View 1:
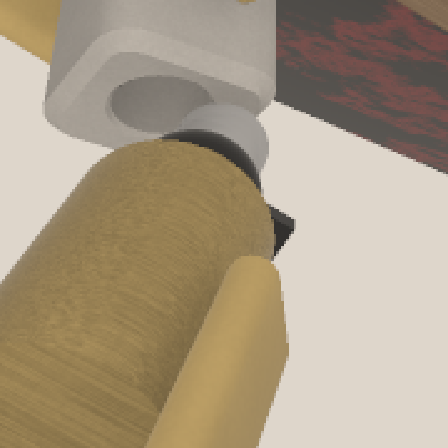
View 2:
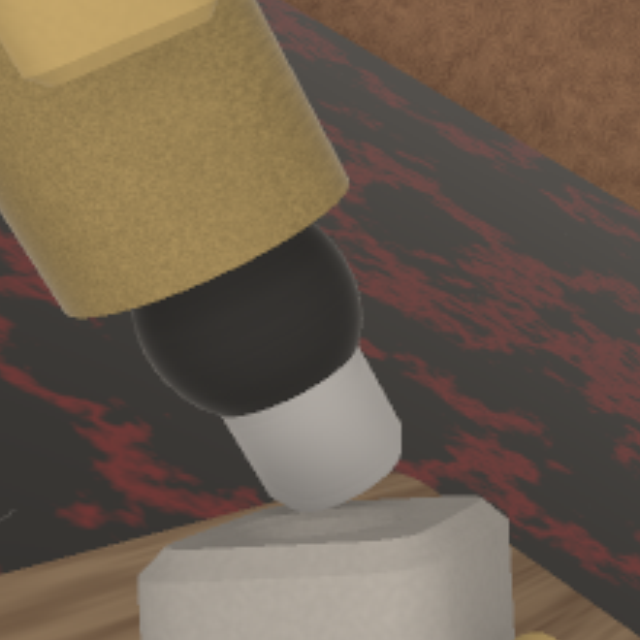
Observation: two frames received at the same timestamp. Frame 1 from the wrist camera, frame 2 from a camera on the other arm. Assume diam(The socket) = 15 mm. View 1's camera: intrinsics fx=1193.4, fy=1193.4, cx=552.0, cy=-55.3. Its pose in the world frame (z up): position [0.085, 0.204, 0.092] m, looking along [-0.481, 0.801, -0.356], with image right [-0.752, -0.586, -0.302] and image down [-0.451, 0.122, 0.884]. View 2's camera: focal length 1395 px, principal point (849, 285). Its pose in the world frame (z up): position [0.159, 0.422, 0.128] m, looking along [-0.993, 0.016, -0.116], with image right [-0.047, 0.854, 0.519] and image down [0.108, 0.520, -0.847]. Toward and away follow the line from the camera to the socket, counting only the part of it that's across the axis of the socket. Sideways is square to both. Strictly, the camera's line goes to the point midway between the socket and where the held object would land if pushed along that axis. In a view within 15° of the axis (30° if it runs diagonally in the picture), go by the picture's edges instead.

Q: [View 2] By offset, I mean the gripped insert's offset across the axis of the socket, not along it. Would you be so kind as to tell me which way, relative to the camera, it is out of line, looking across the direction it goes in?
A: Away from the camera
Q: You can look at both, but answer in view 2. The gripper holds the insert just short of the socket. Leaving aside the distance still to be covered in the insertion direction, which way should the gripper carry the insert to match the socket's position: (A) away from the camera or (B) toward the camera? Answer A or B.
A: B
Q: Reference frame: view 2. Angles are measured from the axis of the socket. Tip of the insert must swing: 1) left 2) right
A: 1
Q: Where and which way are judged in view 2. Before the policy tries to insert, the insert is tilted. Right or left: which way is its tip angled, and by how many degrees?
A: Right, 23 degrees
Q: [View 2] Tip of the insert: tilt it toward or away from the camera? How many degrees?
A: Toward, 18°
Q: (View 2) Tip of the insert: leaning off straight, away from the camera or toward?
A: Away
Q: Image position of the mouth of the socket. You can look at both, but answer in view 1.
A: (161, 108)
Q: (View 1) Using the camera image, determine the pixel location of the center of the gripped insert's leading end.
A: (226, 137)
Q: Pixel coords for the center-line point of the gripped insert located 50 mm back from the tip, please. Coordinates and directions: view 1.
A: (115, 329)
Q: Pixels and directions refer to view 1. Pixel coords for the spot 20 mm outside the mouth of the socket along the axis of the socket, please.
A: (151, 218)
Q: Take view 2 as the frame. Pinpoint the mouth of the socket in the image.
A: (322, 521)
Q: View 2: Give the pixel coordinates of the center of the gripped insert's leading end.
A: (346, 475)
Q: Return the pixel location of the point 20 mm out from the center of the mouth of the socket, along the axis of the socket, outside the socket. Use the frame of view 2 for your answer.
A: (311, 316)
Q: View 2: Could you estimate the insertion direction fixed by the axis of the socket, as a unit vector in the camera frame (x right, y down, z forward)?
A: [0.05, 1.00, 0.01]
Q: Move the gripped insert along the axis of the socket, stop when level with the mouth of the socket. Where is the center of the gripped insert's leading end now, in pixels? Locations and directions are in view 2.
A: (347, 504)
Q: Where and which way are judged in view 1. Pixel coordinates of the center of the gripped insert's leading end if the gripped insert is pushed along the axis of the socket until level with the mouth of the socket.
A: (227, 122)
